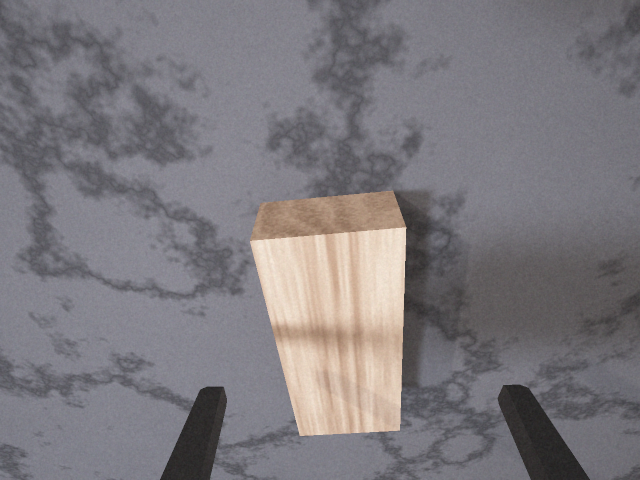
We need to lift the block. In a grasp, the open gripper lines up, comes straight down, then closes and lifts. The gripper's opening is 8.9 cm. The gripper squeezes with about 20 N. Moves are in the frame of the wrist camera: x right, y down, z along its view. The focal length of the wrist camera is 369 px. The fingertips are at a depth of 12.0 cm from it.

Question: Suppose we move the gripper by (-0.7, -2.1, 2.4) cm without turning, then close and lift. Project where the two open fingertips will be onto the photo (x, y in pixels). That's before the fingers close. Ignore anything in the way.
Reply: (223, 314) and (452, 312)

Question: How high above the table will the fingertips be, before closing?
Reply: 2.1 cm

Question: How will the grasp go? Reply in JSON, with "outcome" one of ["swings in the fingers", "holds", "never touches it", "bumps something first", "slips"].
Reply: {"outcome": "holds"}

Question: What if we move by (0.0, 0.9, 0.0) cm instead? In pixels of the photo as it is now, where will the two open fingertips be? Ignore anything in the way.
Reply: (225, 421) and (500, 420)

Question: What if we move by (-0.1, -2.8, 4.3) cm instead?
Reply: (247, 288) and (450, 287)

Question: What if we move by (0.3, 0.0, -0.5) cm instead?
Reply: (230, 399) and (517, 398)

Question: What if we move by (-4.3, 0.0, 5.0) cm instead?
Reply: (160, 348) and (353, 346)
